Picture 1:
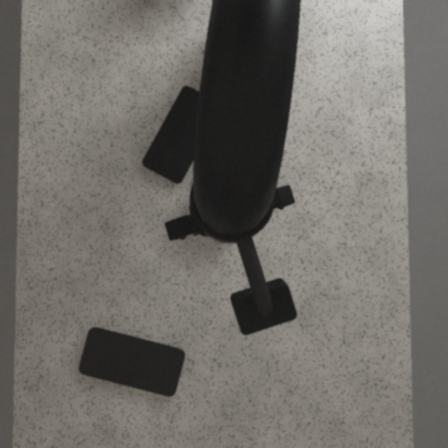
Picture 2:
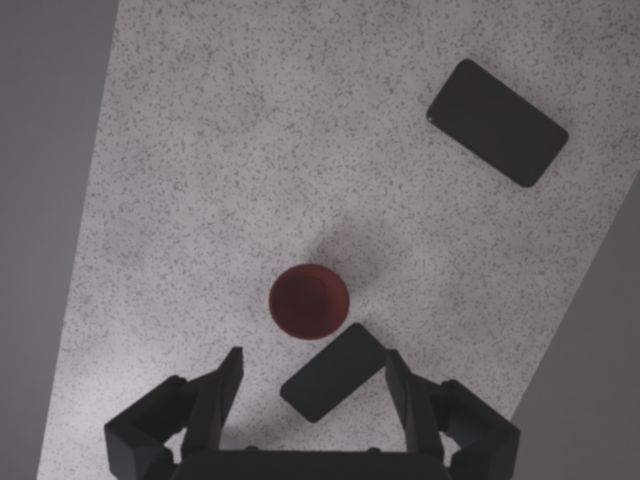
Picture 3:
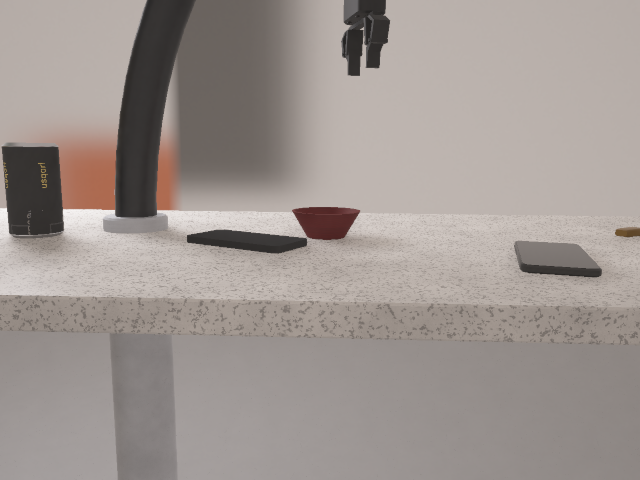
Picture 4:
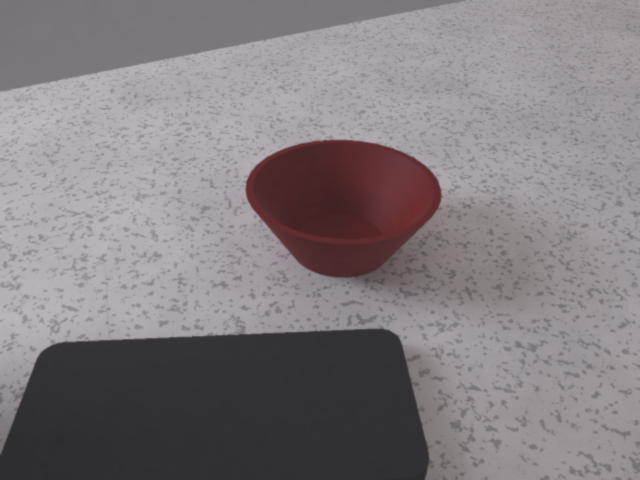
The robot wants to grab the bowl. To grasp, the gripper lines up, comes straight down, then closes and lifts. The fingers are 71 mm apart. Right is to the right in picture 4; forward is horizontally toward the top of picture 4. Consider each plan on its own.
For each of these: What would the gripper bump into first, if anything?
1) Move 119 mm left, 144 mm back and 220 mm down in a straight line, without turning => The phone
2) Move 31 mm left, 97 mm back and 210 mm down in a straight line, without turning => The bowl
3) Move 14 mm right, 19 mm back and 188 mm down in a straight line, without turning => The bowl
